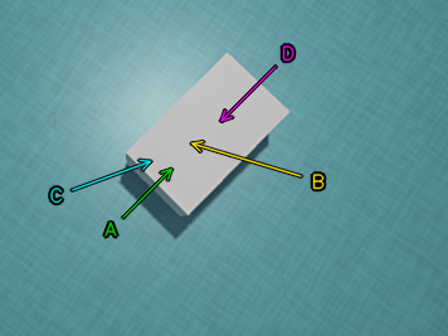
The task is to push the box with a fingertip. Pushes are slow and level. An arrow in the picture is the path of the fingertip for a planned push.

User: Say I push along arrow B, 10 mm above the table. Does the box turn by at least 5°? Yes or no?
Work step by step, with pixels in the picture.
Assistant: The push goes from [301, 176] to [192, 143].
In the picture, it goes mostly left.
The center of mass is at [202, 139]. Projected to the push's height, it's at [199, 142].
The push's line passes through the center of mass.
Pushing left, through the center of mass, slides it with almost no turn.
Answer: No
